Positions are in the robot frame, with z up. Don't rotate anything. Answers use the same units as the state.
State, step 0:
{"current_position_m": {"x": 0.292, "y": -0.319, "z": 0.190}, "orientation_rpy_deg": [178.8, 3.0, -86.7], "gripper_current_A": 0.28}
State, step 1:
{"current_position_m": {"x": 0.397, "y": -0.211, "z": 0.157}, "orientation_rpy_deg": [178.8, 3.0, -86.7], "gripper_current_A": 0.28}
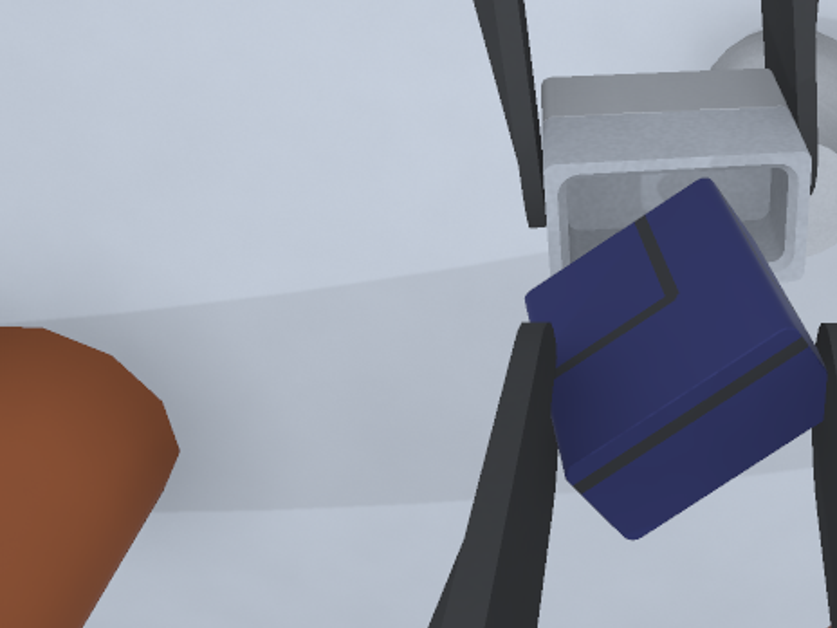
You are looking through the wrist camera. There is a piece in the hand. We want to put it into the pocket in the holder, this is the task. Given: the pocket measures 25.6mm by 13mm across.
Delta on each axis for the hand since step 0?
{"x": 0.105, "y": 0.108, "z": -0.033}
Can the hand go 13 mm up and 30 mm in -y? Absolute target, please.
{"x": 0.397, "y": -0.241, "z": 0.170}
